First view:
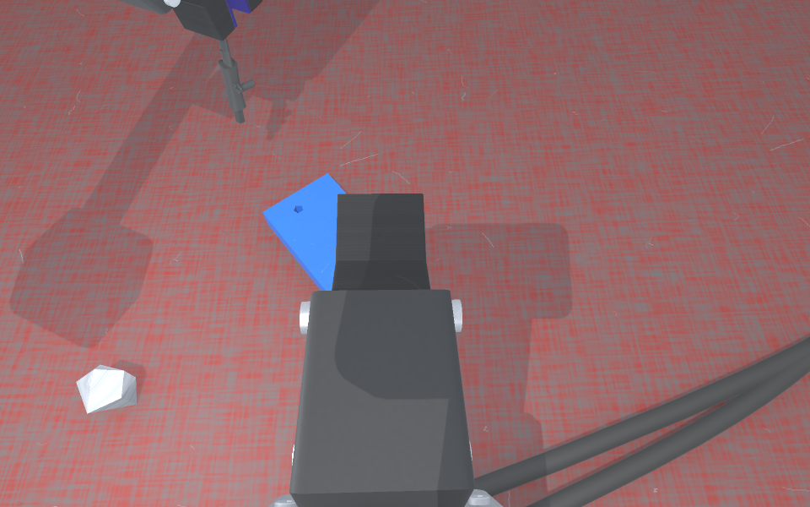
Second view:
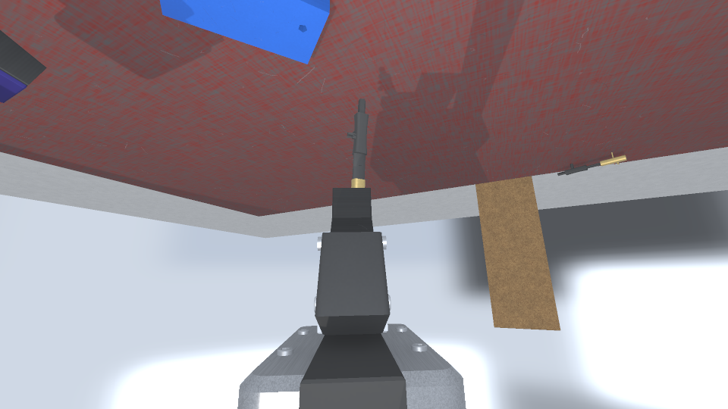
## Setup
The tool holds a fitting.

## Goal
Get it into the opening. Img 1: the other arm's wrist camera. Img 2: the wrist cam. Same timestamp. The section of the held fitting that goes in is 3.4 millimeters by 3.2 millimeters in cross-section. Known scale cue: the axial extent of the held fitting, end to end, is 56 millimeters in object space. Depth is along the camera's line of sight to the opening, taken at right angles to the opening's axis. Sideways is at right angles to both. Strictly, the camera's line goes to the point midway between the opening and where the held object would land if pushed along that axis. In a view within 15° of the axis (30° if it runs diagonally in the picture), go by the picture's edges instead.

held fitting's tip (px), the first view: (240, 120)
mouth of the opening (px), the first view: (298, 209)
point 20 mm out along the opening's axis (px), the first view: (288, 178)
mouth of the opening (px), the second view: (302, 28)
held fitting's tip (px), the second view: (362, 100)
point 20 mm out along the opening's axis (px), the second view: (300, 66)
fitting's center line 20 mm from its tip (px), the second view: (360, 141)
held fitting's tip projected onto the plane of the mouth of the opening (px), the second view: (361, 48)
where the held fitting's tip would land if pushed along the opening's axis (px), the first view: (259, 169)
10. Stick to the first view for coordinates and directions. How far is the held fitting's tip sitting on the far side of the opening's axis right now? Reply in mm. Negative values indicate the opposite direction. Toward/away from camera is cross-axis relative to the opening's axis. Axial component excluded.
26.6
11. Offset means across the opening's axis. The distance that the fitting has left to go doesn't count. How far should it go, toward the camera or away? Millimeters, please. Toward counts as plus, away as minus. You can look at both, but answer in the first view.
+26.6 mm
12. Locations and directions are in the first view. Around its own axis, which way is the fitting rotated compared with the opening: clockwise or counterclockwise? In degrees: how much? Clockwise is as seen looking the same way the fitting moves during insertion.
Unclear from this view: probably between 5° clockwise and 25° counterclockwise. I'd look again from closer, or from another side.
